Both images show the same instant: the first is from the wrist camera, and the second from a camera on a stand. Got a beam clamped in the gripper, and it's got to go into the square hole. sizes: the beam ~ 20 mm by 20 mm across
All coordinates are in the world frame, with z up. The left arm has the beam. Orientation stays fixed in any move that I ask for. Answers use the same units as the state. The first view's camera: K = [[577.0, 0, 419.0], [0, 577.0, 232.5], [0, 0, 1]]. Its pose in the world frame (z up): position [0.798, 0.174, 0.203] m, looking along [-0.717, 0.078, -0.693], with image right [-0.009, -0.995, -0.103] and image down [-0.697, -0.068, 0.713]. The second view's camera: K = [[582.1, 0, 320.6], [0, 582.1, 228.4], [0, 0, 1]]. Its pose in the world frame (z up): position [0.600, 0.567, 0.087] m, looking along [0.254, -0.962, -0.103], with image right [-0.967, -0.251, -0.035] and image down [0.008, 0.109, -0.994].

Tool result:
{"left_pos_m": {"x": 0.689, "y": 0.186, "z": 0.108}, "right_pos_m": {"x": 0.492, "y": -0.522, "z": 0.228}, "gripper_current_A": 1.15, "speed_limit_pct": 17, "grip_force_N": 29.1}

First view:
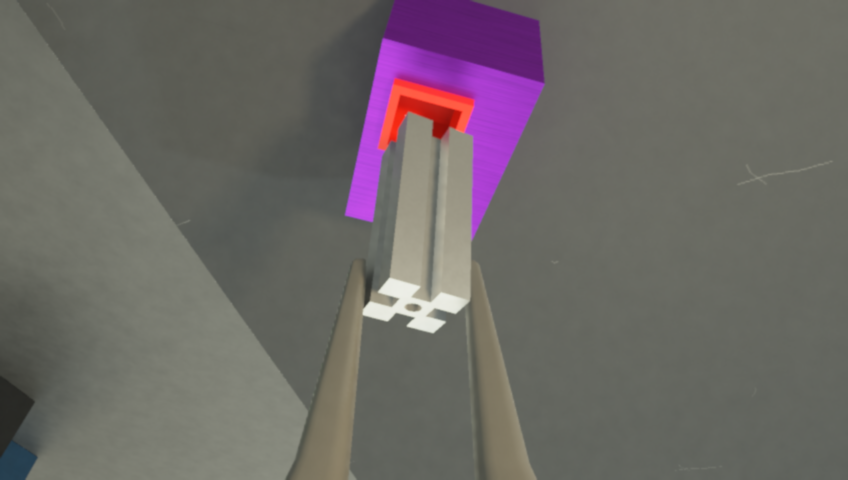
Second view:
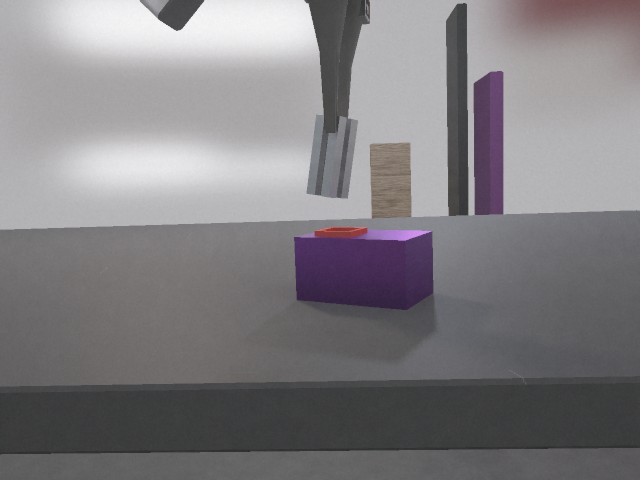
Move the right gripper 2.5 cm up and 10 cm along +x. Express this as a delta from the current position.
{"x": 0.100, "y": 0.000, "z": 0.025}
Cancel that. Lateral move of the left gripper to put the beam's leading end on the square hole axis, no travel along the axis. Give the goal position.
{"x": 0.679, "y": 0.189, "z": 0.108}
